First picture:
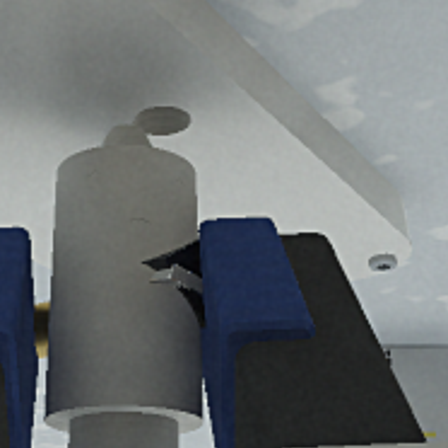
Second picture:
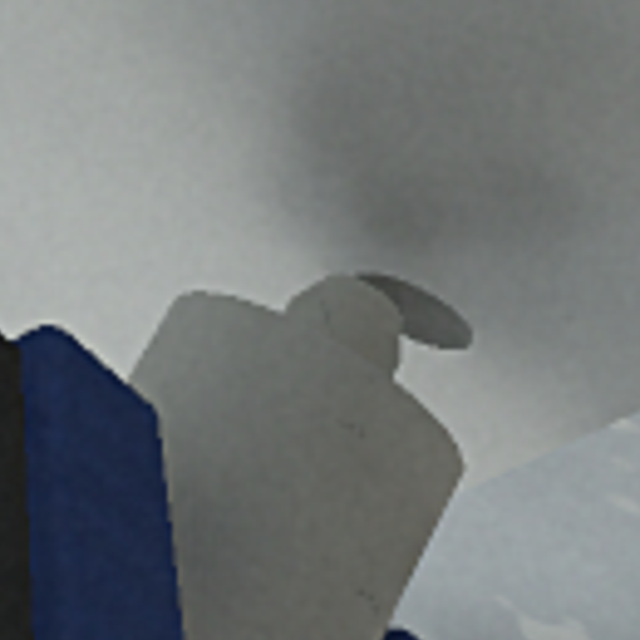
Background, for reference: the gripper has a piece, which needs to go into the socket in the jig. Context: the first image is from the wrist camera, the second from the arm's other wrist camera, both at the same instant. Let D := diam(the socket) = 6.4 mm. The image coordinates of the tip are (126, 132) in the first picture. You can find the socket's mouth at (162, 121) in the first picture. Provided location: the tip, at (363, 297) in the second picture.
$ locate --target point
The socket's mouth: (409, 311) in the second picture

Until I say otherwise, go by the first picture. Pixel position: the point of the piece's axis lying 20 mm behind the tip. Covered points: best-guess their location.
(124, 318)

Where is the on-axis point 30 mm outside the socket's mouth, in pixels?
(175, 406)

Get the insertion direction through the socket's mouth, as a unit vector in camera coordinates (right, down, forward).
[-0.02, -0.83, 0.56]

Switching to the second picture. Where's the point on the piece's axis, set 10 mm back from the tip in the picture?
(260, 484)

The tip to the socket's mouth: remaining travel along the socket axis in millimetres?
2 mm

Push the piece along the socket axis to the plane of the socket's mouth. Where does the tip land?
(378, 265)

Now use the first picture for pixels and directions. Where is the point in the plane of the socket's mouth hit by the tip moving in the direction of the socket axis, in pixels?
(126, 117)

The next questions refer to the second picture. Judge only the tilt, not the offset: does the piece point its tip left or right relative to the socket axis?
Right

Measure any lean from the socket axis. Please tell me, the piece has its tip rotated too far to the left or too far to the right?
Too far to the right.

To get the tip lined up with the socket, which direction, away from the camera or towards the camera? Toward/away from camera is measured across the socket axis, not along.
Away

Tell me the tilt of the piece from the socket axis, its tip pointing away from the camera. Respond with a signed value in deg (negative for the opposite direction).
-1
